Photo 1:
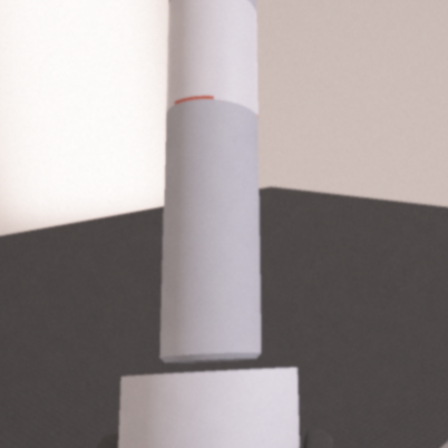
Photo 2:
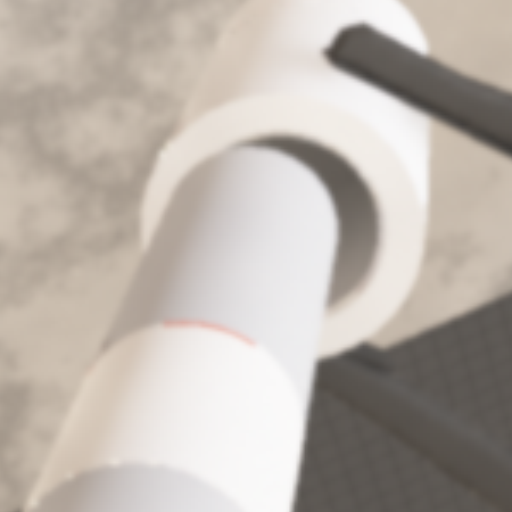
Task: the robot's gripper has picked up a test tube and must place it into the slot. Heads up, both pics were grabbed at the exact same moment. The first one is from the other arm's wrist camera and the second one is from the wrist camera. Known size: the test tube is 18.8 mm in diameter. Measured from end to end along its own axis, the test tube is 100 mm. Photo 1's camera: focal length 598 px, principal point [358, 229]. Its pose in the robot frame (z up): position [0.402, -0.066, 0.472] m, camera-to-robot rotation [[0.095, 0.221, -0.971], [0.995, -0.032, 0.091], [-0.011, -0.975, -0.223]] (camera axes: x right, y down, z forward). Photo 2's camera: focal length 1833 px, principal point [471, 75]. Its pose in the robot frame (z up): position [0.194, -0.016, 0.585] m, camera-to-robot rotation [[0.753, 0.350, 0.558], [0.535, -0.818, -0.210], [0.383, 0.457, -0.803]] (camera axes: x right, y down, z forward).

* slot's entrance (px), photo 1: [212, 372]
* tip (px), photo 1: [211, 360]
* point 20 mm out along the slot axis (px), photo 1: [212, 265]
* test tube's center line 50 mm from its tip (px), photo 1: [212, 118]
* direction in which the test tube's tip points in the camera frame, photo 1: [0.05, 0.97, -0.23]
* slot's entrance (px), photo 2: [283, 230]
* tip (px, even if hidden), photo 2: [251, 226]
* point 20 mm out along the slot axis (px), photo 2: [265, 298]
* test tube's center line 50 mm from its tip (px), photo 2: [188, 428]
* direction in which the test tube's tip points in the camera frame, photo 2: [-0.01, -0.26, 0.97]
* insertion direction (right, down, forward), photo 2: [-0.01, -0.26, 0.97]
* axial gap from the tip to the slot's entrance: 2.2 mm
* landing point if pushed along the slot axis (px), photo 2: [253, 219]
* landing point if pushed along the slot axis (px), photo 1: [211, 372]
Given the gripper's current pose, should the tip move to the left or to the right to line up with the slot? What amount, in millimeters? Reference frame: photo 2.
right, 3.5 mm
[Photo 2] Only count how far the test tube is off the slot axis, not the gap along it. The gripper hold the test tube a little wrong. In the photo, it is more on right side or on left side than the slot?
Left side
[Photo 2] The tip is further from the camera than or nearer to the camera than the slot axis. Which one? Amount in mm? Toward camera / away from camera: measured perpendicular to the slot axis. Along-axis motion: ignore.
nearer, 0.3 mm
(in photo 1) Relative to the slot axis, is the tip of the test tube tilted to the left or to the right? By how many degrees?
0 deg
